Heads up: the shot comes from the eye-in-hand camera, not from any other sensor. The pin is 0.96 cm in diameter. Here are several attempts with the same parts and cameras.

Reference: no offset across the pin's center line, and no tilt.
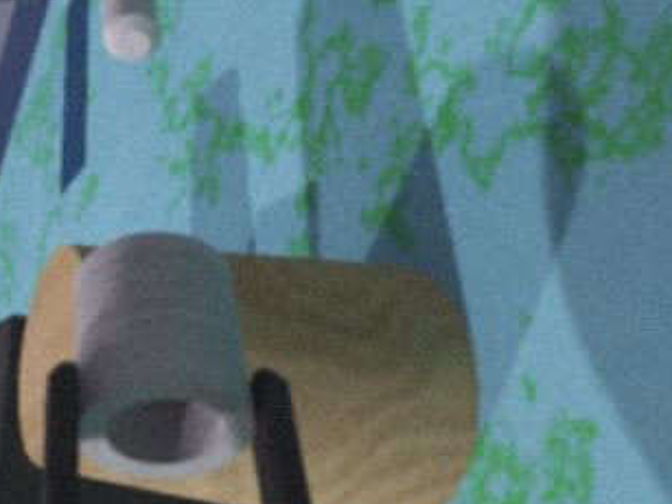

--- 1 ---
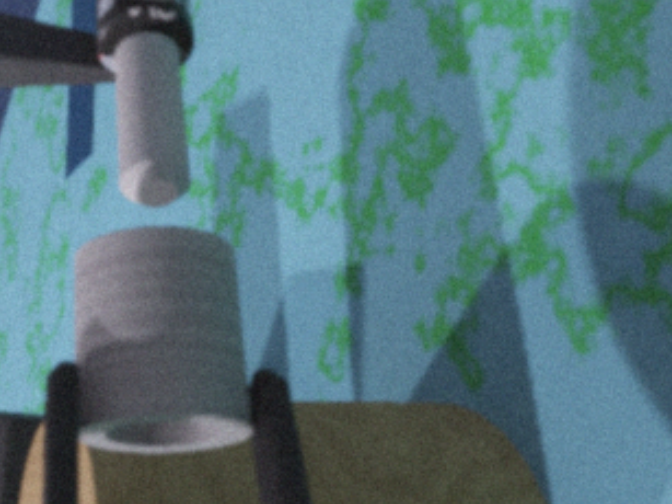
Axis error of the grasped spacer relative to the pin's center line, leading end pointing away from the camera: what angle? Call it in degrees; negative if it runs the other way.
-13
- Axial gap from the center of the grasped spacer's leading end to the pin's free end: 11 mm

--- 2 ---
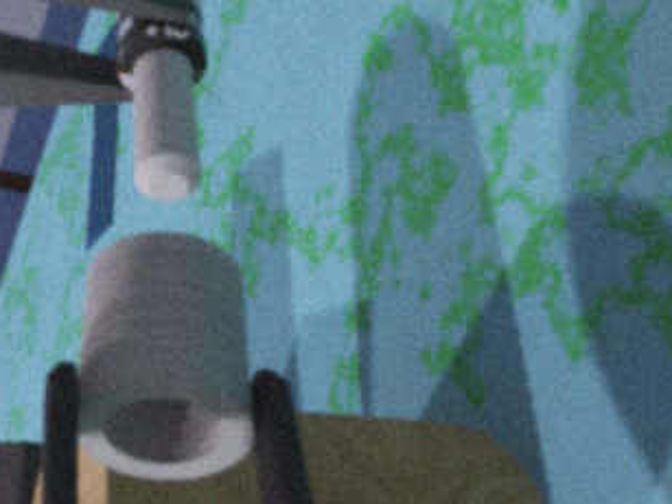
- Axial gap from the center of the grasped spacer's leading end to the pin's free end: 19 mm

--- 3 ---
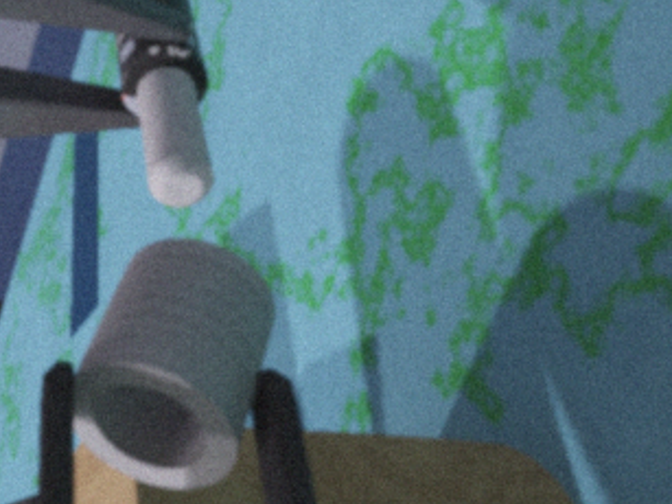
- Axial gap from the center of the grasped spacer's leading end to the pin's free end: 21 mm

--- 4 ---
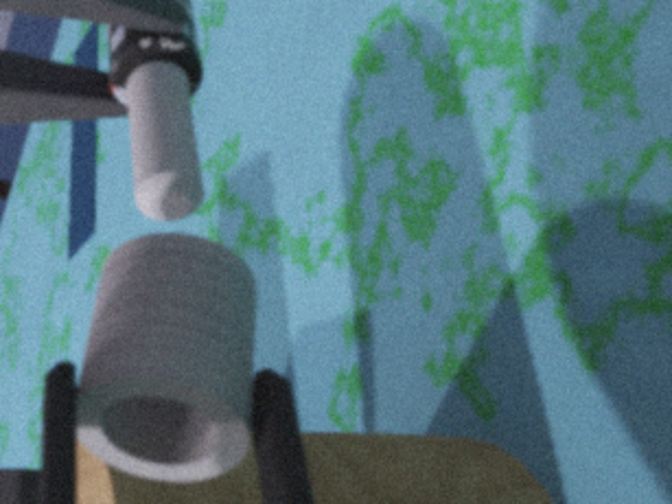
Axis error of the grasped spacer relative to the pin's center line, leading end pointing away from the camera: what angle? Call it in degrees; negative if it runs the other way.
2
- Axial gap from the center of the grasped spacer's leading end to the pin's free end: 13 mm

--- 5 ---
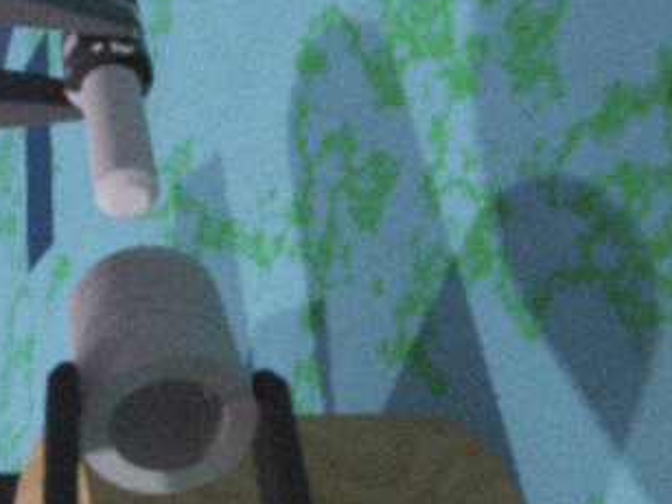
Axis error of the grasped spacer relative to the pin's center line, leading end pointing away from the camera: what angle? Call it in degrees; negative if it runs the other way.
14
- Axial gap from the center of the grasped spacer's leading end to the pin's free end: 18 mm

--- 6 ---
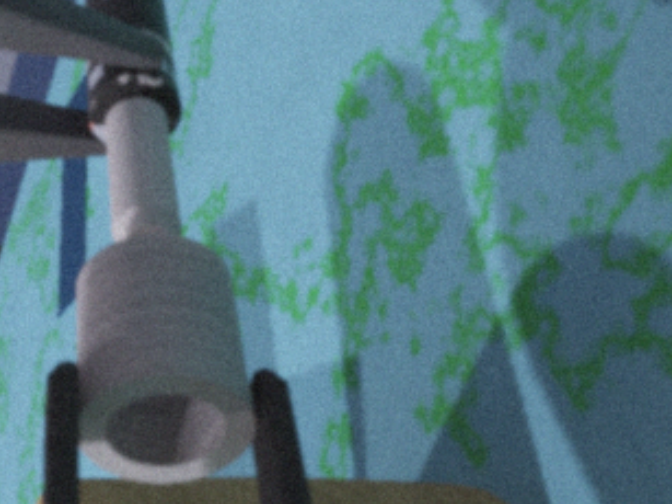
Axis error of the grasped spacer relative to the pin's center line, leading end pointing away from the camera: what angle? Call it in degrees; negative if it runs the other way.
0
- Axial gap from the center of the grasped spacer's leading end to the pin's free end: 9 mm

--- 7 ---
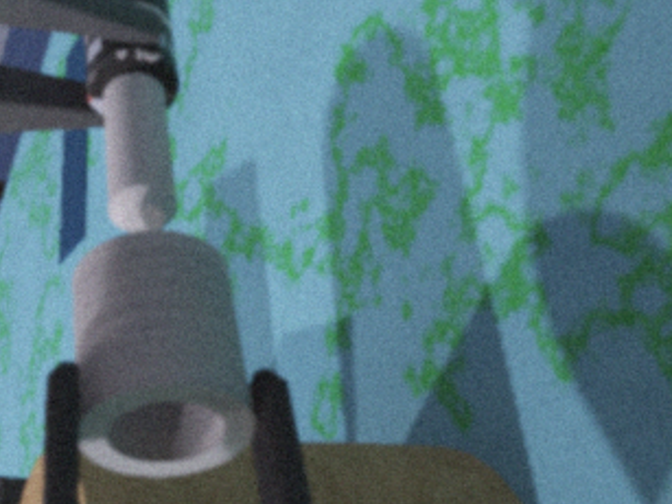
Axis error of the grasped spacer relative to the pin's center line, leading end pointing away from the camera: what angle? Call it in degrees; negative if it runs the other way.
-3
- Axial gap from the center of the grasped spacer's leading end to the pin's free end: 12 mm
